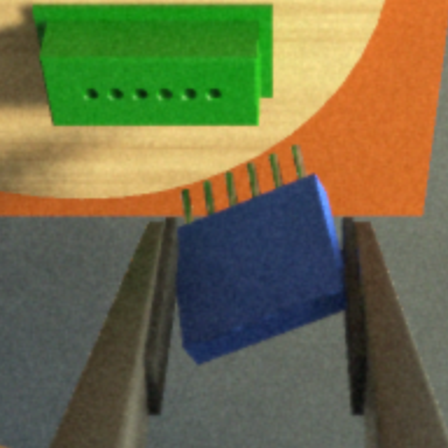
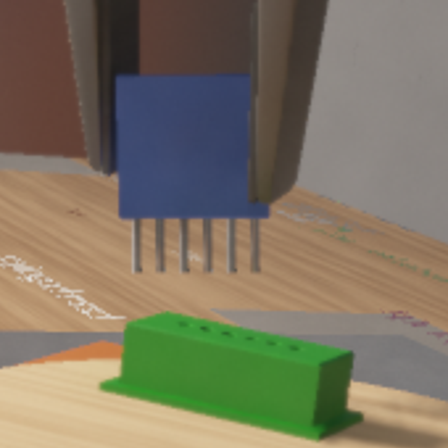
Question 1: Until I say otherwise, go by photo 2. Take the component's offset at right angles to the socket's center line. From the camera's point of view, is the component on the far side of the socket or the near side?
The far side
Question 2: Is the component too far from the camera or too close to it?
Too far from the camera, by 13.5 mm.
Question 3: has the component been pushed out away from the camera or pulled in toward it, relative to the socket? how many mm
pushed out away from the camera, 13.5 mm
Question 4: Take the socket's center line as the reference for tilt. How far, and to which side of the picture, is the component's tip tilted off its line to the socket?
7.7° to the right
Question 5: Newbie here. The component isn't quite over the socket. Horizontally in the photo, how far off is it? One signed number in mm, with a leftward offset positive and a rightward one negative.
+7.4 mm
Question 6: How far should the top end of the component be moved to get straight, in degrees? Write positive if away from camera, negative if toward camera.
-4.4°
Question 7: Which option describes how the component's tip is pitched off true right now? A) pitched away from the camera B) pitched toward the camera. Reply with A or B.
B
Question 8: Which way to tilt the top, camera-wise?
Toward the camera.
